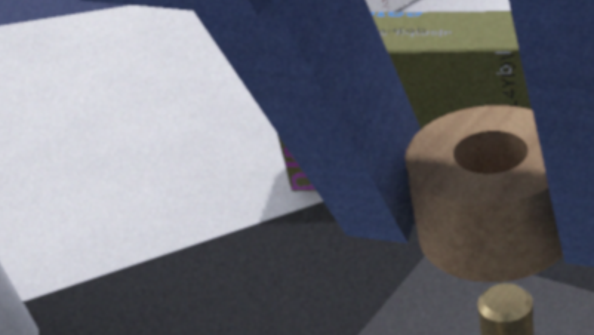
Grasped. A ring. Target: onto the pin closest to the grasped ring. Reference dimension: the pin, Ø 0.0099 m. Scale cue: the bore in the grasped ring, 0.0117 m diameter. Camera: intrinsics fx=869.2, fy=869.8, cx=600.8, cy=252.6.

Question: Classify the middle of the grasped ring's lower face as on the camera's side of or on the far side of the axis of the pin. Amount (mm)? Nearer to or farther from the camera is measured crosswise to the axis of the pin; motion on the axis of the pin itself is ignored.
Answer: camera's side, 0.1 mm
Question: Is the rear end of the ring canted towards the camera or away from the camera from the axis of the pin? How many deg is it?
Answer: towards, 1°
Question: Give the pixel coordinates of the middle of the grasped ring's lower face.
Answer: [498, 229]
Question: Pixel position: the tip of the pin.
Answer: [505, 298]
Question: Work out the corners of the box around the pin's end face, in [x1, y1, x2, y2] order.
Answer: [483, 283, 526, 313]
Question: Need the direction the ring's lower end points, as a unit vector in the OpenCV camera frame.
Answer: [-0.01, 0.74, 0.67]
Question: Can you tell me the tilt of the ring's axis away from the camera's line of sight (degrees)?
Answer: 50°
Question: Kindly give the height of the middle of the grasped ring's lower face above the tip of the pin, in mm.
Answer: 16.0 mm
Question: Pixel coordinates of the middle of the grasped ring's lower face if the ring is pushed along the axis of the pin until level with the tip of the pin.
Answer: [502, 298]
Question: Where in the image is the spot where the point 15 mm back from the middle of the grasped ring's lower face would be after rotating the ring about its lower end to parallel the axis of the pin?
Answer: [492, 155]
